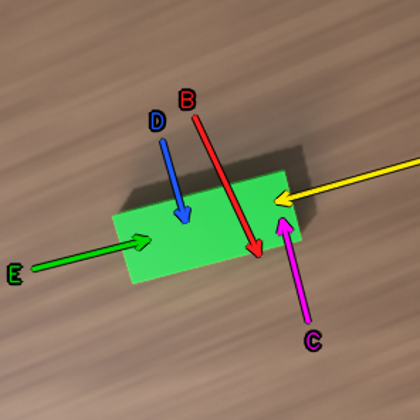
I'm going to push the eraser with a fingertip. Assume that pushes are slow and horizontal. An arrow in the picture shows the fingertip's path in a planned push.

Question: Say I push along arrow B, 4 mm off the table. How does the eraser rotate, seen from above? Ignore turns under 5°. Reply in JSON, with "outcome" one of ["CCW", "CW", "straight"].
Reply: {"outcome": "CW"}
